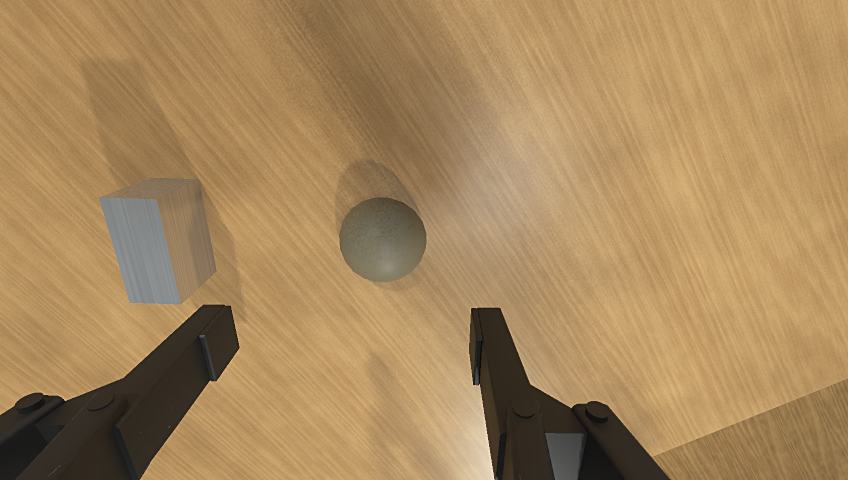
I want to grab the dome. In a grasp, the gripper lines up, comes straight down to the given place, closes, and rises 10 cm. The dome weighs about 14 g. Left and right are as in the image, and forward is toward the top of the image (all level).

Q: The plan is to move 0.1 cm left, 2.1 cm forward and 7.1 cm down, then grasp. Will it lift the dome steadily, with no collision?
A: No.

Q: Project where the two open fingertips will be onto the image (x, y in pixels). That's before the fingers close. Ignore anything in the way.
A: (294, 198) and (456, 199)

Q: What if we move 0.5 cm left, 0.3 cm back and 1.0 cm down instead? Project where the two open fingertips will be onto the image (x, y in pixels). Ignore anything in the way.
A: (236, 317) and (453, 319)

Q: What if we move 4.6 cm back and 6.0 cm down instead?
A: (306, 335) and (455, 337)
